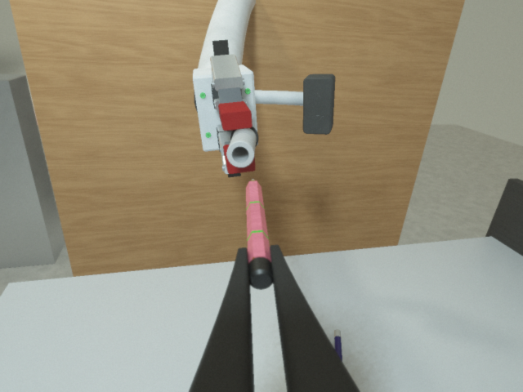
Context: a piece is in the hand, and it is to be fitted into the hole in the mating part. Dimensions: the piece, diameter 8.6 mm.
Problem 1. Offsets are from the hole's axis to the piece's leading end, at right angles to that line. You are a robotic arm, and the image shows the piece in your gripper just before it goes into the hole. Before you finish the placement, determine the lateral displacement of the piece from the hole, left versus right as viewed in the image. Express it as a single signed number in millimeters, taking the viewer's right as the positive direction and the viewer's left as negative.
+9.6 mm
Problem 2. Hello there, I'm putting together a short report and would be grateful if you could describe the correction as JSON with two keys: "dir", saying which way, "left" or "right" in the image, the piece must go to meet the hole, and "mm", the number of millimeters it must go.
{"dir": "left", "mm": 9.6}
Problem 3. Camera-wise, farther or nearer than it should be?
Farther
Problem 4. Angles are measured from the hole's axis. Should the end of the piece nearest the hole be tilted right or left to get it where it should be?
right
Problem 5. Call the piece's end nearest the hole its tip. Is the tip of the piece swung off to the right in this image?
No.
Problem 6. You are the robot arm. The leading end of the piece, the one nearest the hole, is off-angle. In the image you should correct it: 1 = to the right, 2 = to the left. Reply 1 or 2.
1
